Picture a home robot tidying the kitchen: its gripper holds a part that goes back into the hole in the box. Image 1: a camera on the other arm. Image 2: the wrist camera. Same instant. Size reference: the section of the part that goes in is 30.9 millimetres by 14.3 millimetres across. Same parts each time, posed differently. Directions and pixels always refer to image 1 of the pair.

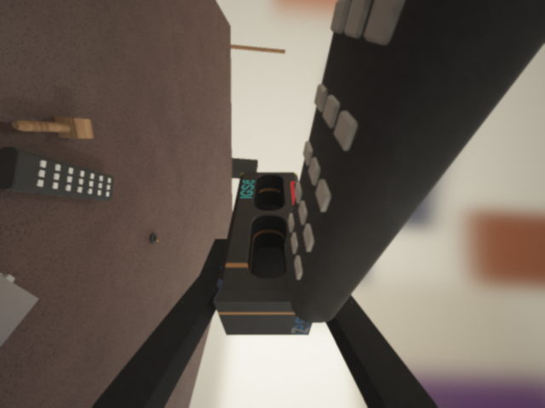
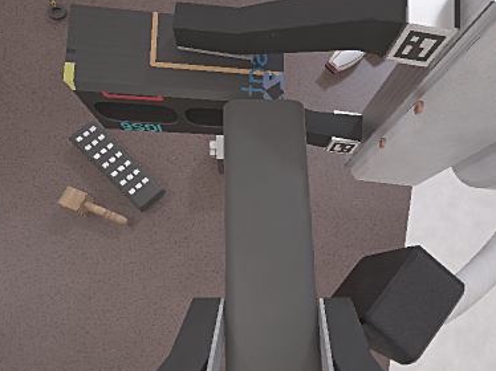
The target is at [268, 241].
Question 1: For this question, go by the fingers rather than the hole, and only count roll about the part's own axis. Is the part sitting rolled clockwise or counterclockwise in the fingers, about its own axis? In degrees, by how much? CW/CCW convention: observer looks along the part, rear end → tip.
clockwise, 4°
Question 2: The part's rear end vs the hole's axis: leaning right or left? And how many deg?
right, 6°
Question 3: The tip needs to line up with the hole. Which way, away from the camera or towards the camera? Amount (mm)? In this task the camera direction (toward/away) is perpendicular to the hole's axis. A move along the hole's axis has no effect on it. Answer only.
away, 15 mm

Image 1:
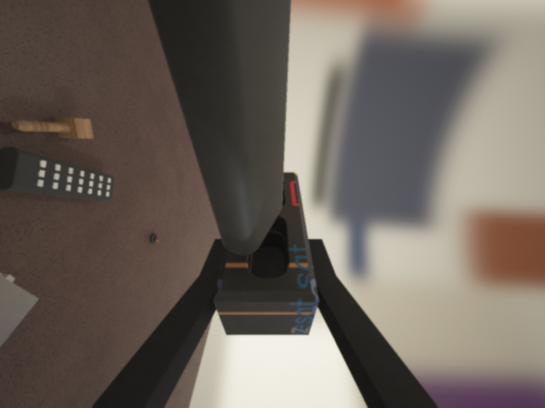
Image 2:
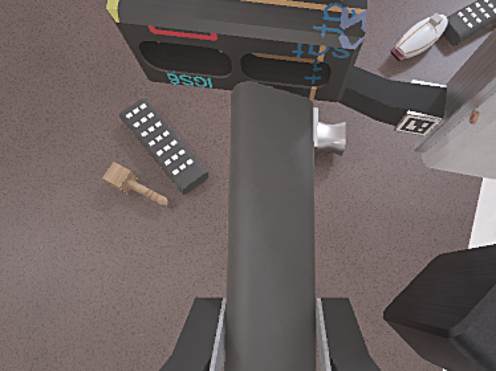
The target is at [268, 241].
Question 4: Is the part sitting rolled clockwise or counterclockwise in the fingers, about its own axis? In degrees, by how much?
clockwise, 27°
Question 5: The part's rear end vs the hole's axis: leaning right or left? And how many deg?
left, 1°
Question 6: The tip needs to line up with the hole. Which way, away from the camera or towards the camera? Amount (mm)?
towards, 4 mm

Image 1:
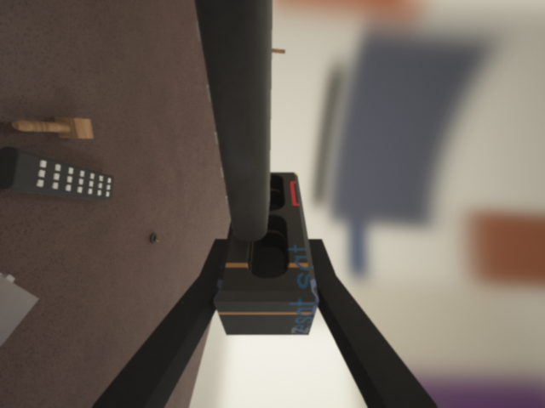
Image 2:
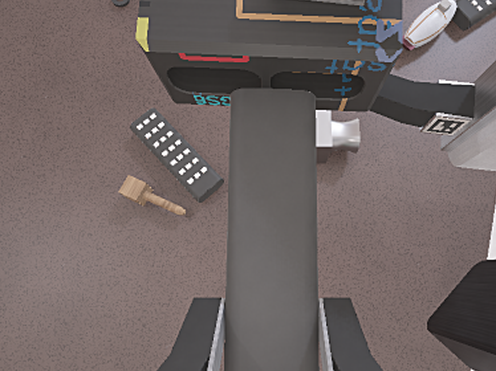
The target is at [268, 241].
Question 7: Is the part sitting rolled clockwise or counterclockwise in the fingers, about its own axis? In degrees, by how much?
clockwise, 3°
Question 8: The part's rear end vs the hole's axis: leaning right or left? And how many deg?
right, 1°
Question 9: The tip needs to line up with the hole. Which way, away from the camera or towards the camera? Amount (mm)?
towards, 16 mm

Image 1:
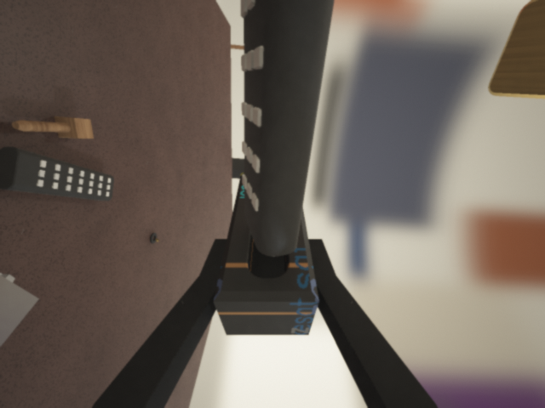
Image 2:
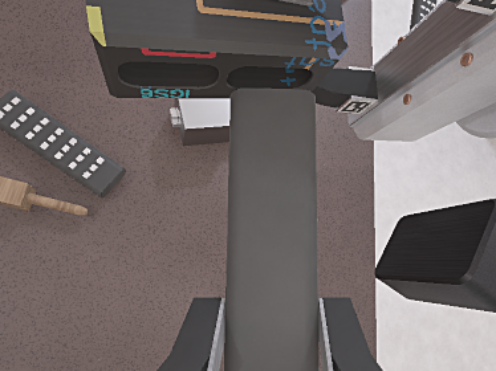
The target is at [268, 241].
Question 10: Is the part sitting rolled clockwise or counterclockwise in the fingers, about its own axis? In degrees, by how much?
clockwise, 1°
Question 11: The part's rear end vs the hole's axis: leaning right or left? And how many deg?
right, 4°
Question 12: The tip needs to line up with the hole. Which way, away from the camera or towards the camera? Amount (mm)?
0 mm
